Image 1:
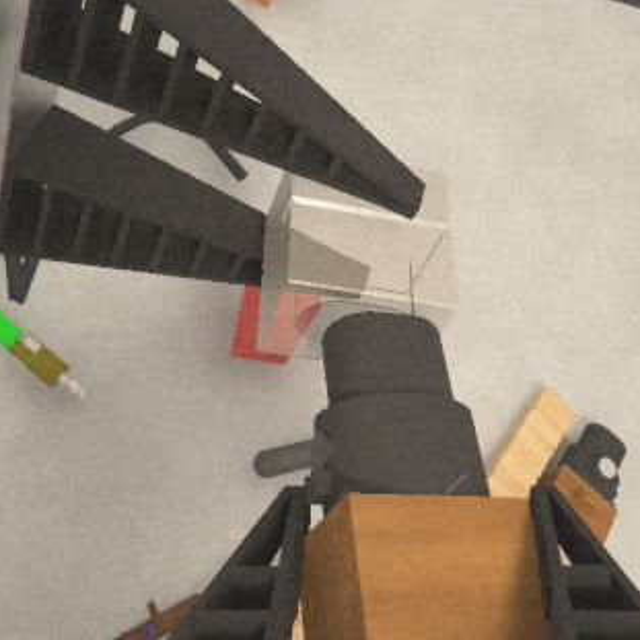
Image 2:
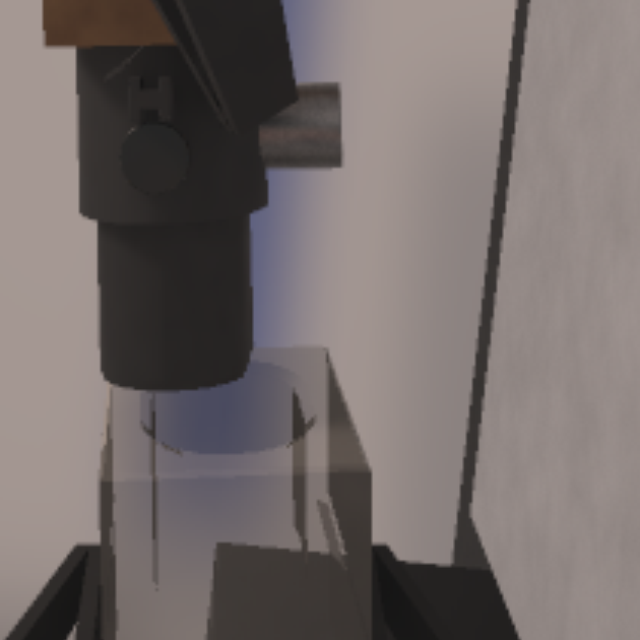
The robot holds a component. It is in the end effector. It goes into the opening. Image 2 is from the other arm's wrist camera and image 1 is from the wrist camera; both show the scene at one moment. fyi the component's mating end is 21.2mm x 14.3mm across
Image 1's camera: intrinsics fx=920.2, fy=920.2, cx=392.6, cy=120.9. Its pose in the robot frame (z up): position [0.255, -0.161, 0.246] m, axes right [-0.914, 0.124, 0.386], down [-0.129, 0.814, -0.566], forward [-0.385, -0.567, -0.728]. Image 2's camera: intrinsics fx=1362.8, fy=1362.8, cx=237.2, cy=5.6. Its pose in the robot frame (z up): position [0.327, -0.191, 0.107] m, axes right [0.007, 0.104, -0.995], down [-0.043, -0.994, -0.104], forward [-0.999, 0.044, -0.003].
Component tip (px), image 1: [380, 334]
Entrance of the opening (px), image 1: [355, 330]
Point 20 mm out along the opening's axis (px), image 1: [356, 439]
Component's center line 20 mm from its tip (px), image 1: [399, 446]
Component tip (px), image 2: [179, 365]
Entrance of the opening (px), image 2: [226, 402]
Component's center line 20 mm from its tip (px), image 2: [174, 161]
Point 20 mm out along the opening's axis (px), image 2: [222, 199]
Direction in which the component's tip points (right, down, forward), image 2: [0.03, 1.00, -0.03]
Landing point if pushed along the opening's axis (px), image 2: [179, 392]
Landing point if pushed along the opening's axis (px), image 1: [379, 320]
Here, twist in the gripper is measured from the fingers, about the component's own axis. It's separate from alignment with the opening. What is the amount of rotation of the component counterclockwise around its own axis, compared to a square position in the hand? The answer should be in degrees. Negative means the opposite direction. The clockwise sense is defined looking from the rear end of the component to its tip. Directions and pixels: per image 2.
-28
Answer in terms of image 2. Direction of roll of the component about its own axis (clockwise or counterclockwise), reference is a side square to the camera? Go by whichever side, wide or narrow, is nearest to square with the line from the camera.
Clockwise
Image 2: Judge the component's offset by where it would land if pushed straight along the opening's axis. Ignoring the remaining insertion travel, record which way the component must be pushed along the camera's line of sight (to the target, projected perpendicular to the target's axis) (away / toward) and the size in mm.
Toward, 2.9 mm
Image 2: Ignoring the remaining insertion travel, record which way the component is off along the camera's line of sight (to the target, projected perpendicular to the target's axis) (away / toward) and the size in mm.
Away, 2.9 mm
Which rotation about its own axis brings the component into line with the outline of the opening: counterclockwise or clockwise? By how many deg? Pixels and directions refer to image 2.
8 deg counterclockwise
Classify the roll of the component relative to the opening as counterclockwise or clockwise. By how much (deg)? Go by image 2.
8 deg clockwise
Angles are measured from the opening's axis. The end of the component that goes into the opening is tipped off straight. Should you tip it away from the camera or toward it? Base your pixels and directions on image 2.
away
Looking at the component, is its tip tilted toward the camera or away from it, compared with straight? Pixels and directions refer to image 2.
toward
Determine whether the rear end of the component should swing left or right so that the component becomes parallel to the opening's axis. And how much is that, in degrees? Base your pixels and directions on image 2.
0 deg
